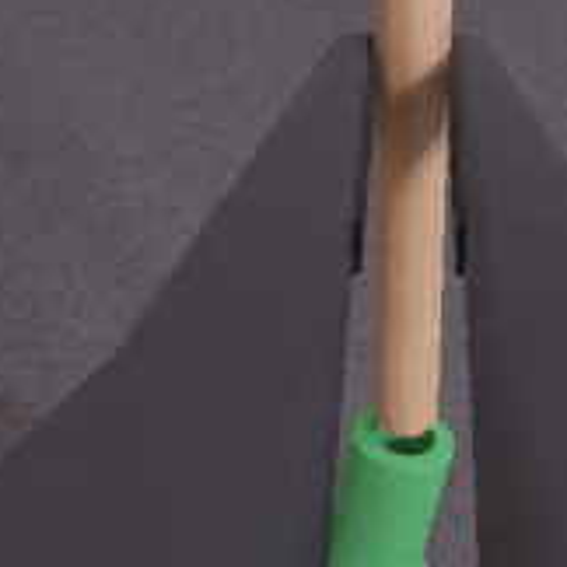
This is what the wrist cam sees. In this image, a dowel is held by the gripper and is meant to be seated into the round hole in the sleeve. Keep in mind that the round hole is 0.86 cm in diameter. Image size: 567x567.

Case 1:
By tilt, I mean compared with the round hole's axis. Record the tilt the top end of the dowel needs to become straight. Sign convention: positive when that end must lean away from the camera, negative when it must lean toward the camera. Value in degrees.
4°
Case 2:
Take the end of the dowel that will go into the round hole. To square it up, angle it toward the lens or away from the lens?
Toward the lens
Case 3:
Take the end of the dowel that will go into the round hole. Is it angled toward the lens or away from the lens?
Away from the lens
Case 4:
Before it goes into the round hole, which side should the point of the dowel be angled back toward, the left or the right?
It should be angled back toward the left.
